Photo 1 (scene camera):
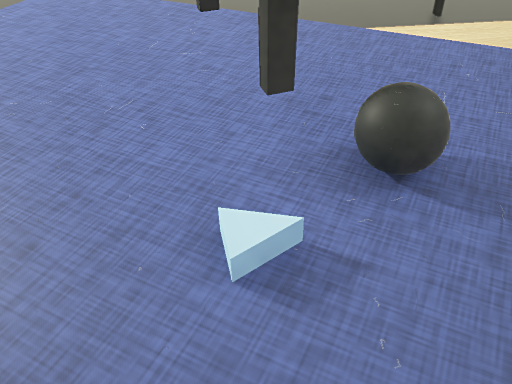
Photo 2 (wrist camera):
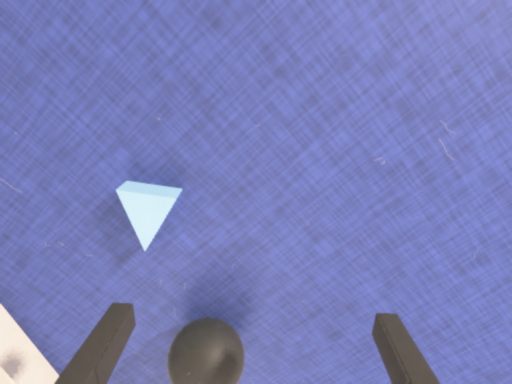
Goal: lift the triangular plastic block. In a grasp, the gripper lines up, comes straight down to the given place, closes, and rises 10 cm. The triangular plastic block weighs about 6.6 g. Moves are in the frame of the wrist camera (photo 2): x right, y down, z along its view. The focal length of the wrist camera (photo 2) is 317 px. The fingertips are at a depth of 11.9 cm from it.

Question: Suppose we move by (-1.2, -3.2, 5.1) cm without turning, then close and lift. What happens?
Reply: A finger hits the triangular plastic block on the way in.

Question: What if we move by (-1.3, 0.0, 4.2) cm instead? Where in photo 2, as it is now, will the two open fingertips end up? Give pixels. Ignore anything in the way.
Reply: (139, 282) and (316, 289)

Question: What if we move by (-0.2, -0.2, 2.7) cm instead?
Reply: (153, 287) and (347, 294)

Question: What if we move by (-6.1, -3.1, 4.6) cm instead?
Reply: (52, 221) and (223, 227)
